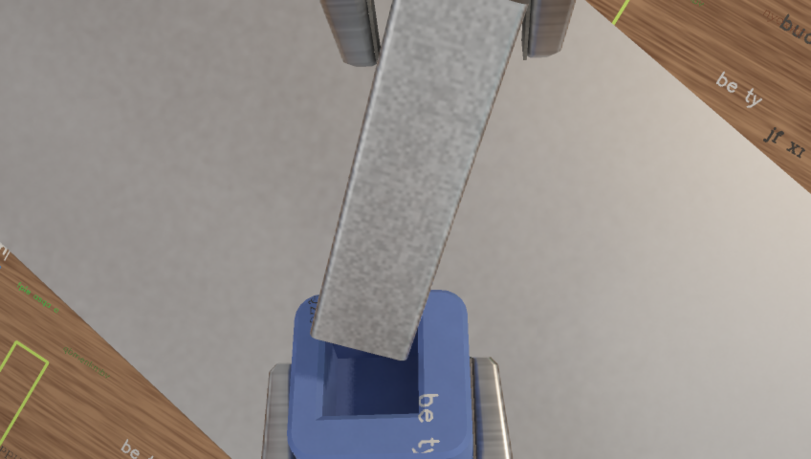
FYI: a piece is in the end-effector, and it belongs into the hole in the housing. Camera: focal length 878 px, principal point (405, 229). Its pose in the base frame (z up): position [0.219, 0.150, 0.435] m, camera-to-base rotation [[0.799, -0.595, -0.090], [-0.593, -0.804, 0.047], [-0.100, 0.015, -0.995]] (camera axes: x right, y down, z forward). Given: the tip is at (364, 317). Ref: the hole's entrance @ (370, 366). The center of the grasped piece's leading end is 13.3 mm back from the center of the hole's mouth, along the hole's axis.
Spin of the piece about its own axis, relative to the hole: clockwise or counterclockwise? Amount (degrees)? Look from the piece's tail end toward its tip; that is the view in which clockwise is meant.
Clockwise, 8°
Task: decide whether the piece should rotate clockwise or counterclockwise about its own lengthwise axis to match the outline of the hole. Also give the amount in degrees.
Counterclockwise, 8°
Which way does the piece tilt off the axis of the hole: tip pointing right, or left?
Left
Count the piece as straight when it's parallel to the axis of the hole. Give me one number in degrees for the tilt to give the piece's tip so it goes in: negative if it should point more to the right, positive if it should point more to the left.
-24°
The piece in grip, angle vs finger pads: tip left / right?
Left
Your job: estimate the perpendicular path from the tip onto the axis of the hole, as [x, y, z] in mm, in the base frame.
[-2.8, -4.0, 2.9]
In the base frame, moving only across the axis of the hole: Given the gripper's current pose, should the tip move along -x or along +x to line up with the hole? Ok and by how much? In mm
-x, 2.8 mm
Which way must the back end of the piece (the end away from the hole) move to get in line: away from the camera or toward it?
Toward it
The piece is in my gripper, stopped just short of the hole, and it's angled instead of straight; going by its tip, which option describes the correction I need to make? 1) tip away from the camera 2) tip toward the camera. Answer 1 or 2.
1
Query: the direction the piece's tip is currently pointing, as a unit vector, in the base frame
[-0.71, -0.47, -0.53]
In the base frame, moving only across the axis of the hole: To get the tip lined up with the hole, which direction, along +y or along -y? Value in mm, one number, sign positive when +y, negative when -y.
-4.0
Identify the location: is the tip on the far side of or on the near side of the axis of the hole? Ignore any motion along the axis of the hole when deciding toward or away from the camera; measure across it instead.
Far side
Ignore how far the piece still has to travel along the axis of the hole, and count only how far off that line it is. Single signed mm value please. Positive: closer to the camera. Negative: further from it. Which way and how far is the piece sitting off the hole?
-5.4
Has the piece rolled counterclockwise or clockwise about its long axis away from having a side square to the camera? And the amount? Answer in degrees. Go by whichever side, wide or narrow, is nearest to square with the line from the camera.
Counterclockwise, 3°
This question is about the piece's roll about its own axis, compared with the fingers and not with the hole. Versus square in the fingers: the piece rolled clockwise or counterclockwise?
Clockwise
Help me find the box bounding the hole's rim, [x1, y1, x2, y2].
[321, 321, 418, 414]
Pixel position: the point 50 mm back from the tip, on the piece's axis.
(426, 106)
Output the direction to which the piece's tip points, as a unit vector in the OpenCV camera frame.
[-0.24, 0.79, 0.56]
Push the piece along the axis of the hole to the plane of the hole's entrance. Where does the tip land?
(371, 342)
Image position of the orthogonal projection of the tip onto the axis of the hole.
(363, 342)
